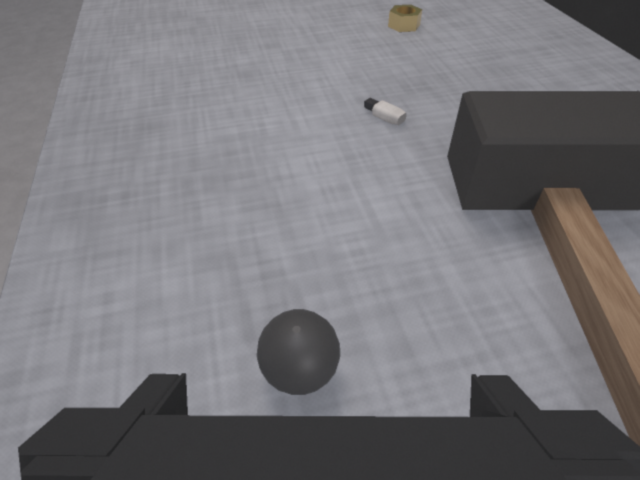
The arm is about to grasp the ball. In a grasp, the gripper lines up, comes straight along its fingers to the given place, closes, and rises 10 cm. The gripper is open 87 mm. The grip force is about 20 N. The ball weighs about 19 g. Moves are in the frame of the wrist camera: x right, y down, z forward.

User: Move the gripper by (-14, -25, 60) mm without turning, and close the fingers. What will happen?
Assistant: The fingers miss it, and close on air.

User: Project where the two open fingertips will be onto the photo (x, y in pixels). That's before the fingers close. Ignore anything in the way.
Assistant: (196, 295) and (392, 295)

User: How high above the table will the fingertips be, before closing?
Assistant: 46 mm
